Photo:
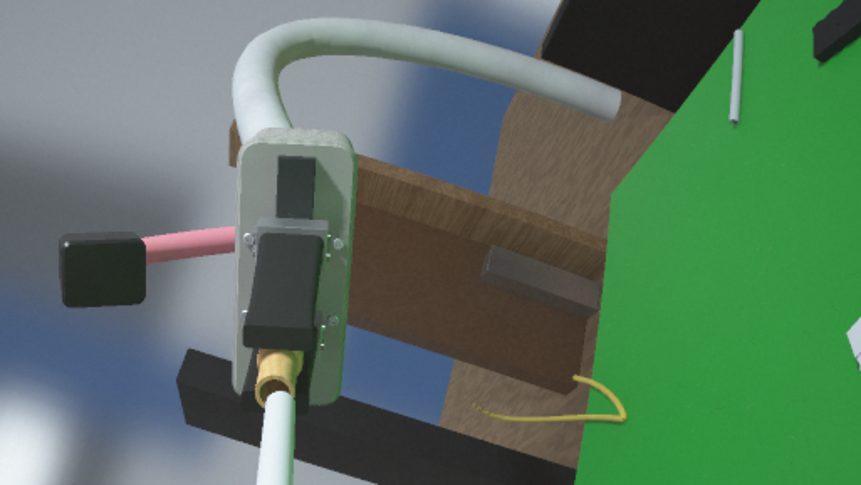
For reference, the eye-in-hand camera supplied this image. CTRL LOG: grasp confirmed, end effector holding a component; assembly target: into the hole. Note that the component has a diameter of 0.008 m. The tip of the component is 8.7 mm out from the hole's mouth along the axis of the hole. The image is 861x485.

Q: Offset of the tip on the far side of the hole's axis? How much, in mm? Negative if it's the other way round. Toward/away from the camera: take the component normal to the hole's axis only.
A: -1
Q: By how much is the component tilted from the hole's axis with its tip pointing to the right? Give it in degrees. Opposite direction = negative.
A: -2
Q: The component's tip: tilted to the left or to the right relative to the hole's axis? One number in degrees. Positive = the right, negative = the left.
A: -2
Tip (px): (280, 404)
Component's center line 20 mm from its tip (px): (277, 440)
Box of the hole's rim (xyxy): [259, 379, 289, 407]
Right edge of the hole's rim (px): (289, 395)
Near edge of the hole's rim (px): (276, 379)
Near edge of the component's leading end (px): (282, 391)
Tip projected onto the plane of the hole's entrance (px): (282, 391)
